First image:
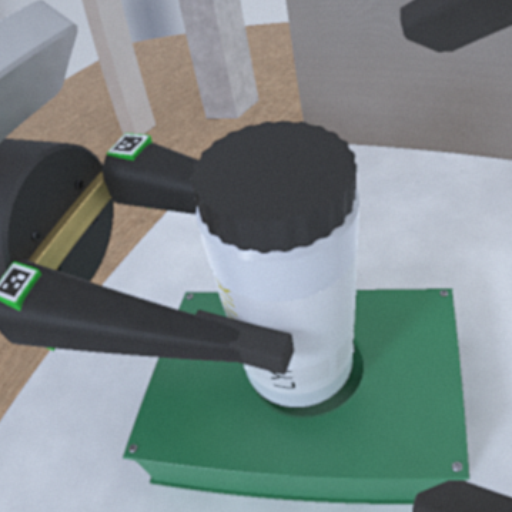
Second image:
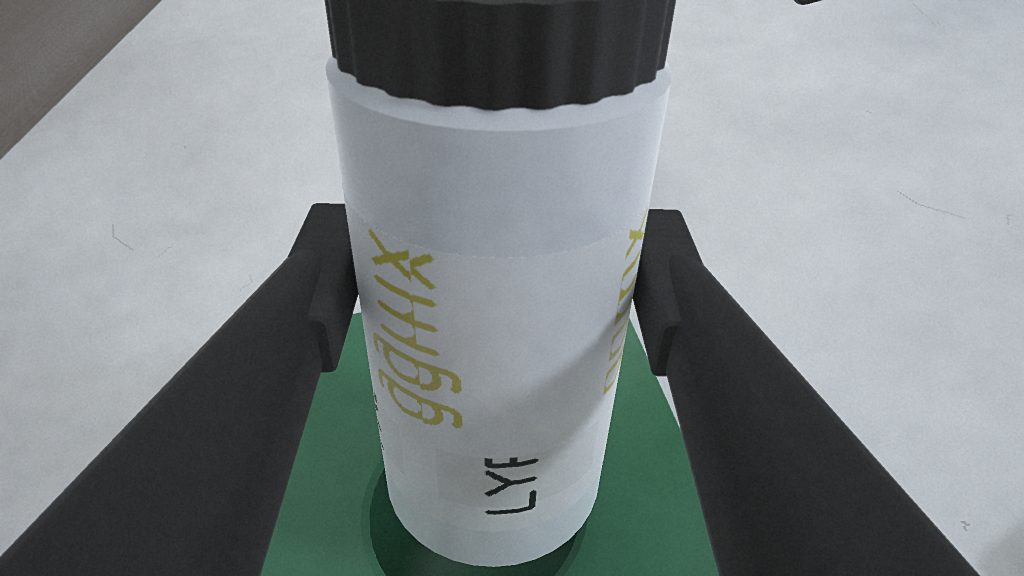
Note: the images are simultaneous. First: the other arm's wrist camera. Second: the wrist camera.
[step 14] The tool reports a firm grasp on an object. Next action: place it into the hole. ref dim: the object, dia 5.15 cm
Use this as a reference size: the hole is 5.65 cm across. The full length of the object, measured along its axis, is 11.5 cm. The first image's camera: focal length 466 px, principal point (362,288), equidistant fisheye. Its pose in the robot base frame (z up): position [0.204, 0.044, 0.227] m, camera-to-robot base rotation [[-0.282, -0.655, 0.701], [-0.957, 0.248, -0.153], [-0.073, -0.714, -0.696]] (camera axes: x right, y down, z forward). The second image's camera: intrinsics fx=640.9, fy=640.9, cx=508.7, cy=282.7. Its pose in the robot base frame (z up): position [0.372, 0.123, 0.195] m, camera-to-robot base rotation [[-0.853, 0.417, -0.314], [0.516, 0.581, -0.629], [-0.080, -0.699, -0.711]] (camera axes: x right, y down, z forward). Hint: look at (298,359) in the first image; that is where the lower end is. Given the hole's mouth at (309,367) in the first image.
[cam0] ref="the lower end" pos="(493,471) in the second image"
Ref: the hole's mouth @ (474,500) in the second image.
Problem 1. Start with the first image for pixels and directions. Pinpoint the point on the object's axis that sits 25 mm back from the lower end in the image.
(294,331)

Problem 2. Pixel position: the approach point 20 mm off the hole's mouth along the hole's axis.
(302,343)

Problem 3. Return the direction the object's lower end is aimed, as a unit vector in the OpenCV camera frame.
[-0.04, 0.61, 0.79]

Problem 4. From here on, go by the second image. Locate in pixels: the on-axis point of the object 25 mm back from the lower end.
(494,401)

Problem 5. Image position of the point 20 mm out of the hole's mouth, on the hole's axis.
(464,462)

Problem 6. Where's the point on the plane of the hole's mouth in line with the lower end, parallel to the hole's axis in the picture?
(499,500)

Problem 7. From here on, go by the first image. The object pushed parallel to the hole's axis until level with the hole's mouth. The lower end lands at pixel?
(304,378)

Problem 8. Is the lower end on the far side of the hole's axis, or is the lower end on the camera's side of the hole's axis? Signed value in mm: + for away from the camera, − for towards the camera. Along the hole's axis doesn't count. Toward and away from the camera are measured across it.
-6

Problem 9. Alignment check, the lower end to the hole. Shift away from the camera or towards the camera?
Away

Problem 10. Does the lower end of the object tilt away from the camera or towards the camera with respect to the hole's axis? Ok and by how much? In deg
9 deg away

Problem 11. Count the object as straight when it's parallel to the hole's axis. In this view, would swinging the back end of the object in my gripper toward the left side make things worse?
No

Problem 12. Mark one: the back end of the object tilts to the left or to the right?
right

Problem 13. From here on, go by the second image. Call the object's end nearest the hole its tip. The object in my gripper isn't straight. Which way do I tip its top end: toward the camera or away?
Toward the camera.

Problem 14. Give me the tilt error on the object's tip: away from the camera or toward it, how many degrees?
Toward the camera, 7°

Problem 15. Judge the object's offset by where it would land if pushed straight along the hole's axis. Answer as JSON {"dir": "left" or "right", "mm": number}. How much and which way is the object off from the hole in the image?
{"dir": "right", "mm": 6}

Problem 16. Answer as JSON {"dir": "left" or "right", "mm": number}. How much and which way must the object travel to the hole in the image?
{"dir": "left", "mm": 6}
